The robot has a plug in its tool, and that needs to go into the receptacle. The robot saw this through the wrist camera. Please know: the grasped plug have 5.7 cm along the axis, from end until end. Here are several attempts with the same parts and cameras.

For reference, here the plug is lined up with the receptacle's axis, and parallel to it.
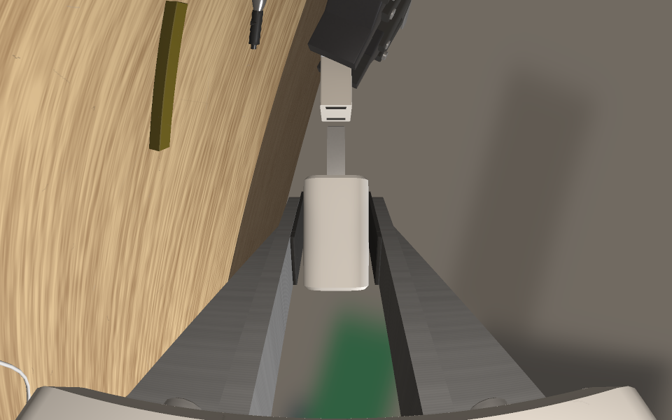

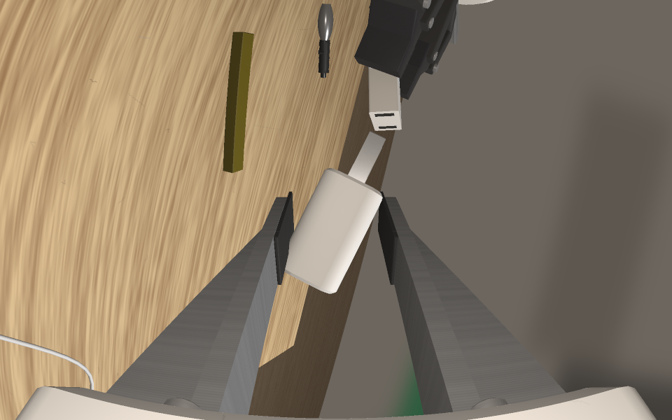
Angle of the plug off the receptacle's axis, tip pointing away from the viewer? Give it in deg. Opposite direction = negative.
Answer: -3
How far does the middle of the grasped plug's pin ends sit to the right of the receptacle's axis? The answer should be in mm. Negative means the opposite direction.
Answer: -3.8
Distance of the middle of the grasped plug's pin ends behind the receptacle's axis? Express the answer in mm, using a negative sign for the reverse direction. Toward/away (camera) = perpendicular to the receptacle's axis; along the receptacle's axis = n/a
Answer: -7.3
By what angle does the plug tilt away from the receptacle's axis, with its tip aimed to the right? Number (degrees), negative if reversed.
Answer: 26
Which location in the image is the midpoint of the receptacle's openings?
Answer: [386, 121]

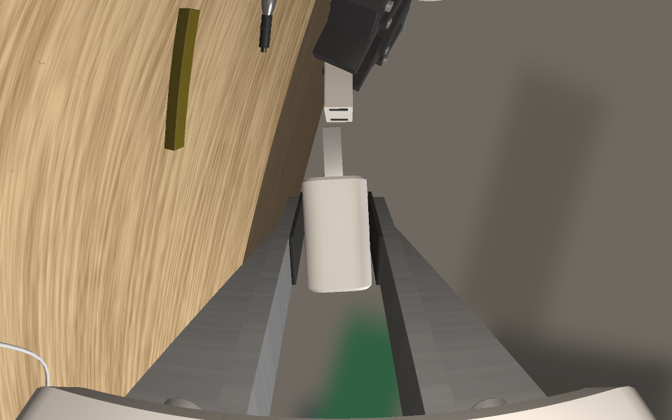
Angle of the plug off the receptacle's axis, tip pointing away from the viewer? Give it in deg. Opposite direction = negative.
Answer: -2
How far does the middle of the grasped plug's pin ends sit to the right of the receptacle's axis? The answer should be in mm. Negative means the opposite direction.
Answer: -2.9
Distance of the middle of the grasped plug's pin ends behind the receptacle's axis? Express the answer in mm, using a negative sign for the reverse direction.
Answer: -14.8
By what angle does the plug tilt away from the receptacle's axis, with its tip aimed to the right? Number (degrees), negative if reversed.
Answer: -3
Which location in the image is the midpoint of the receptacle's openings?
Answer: [338, 114]

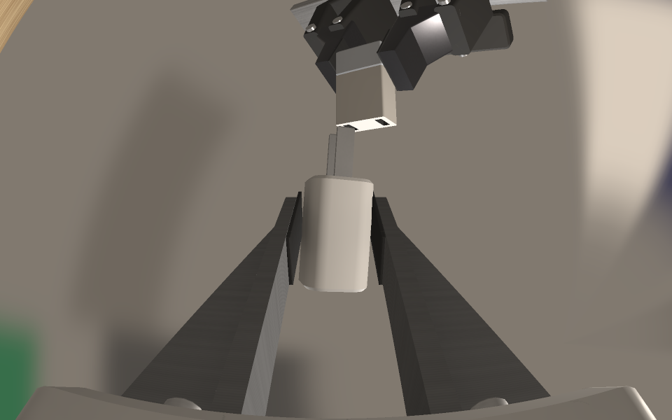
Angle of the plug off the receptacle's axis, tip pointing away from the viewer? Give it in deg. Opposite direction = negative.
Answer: -2
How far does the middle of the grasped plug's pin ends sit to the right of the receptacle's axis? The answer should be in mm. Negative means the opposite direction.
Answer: -9.1
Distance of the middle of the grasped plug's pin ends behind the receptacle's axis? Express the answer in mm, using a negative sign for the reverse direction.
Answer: 5.3
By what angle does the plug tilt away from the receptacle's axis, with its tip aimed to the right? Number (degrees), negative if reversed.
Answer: 4
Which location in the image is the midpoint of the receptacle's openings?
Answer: [366, 125]

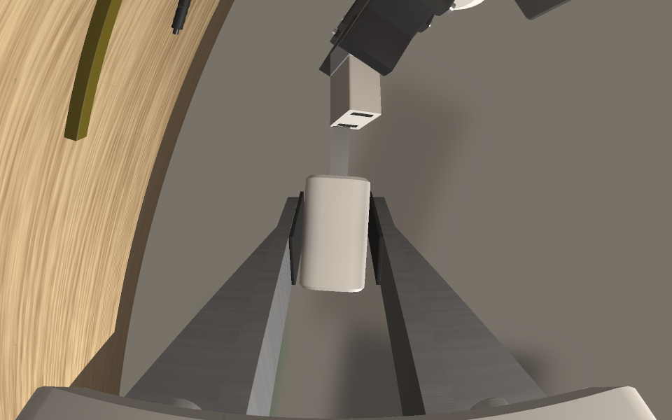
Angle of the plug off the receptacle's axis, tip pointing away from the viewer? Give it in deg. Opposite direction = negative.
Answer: -1
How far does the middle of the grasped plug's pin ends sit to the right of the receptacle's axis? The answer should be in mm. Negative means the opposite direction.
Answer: -4.8
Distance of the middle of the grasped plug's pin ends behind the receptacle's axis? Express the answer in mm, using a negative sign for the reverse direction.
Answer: 11.7
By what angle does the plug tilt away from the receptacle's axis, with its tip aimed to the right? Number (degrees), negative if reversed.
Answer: 4
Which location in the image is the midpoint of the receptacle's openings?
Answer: [354, 120]
